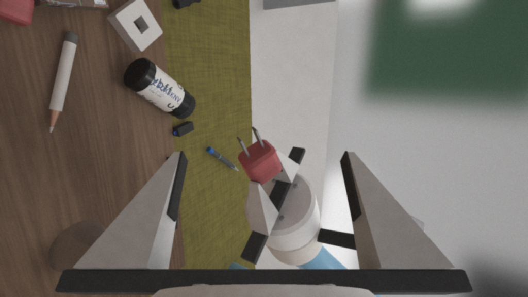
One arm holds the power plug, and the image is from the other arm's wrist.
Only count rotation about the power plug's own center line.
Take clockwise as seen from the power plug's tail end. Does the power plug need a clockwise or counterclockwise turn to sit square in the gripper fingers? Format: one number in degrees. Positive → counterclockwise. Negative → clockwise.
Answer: -31.6
